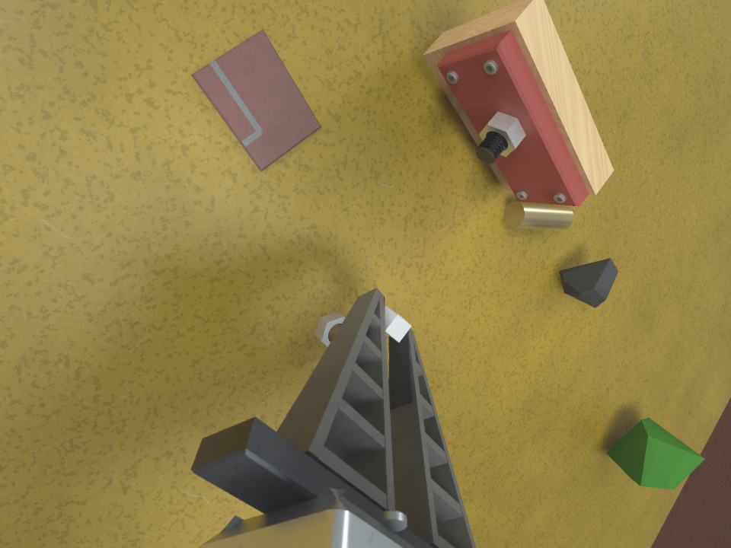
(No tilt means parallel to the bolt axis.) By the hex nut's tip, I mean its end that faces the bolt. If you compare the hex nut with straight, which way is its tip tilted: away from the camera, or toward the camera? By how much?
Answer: Toward the camera, 3 degrees

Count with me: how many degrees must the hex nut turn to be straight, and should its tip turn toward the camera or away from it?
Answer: 3 degrees, away from the camera.

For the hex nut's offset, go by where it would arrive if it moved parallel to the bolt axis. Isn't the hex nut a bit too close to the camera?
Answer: No

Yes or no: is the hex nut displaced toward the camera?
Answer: No

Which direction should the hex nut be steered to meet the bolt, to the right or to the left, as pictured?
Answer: It should be steered to the left.

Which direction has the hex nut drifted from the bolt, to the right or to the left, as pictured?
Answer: It has drifted to the right.

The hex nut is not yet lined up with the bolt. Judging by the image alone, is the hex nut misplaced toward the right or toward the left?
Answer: Toward the right
